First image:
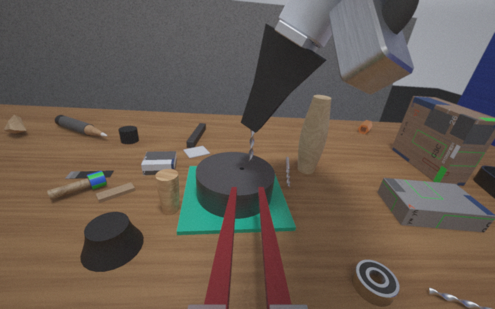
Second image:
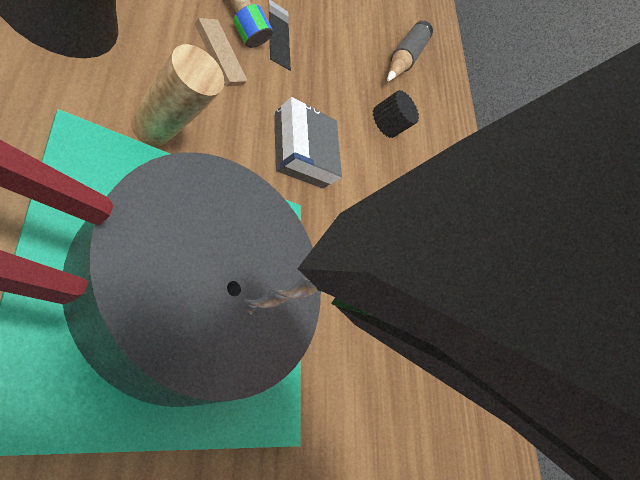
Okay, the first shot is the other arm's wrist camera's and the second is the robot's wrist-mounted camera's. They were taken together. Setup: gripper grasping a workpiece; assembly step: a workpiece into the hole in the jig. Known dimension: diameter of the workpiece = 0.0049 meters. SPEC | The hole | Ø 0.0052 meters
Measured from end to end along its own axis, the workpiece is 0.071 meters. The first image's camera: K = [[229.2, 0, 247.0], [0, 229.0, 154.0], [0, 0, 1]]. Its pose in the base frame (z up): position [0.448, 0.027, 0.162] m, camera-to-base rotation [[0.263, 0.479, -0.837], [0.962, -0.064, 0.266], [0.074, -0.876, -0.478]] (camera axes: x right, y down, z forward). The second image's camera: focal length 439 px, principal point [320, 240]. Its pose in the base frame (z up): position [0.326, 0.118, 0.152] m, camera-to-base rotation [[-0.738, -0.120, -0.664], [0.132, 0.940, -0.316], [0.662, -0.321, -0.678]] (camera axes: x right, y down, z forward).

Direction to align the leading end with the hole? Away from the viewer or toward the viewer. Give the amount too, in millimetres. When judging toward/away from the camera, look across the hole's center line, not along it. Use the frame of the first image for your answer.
0.3 mm toward
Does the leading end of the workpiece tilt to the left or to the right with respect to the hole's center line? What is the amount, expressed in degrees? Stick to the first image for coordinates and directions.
1.4° right
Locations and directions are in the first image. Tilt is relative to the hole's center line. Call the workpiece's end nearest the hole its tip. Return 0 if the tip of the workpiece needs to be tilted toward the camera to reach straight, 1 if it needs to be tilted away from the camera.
1
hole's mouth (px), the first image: [241, 168]
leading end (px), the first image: [250, 160]
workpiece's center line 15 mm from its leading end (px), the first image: [251, 147]
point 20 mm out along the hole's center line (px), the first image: [243, 152]
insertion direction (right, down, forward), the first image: [-0.07, 0.88, 0.48]
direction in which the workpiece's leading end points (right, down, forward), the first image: [-0.05, 0.91, 0.40]
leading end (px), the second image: [247, 306]
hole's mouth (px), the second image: [234, 288]
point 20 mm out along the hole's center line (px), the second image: [270, 272]
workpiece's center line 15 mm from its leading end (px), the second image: [281, 295]
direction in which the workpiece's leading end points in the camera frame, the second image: [-0.72, 0.31, 0.62]
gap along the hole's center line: 10.3 mm
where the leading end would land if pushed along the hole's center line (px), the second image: [229, 313]
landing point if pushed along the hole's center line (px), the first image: [249, 169]
